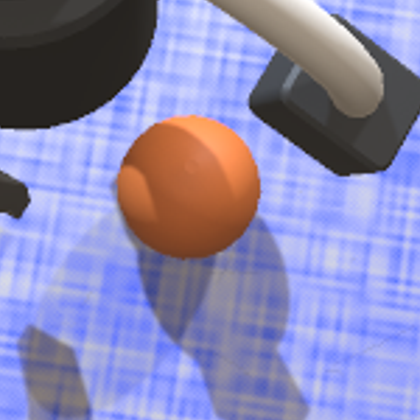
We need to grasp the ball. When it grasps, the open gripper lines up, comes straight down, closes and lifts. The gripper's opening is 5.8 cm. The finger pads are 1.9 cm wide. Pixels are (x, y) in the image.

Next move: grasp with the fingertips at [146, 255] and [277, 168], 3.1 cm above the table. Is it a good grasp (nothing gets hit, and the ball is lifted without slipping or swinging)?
Yes.
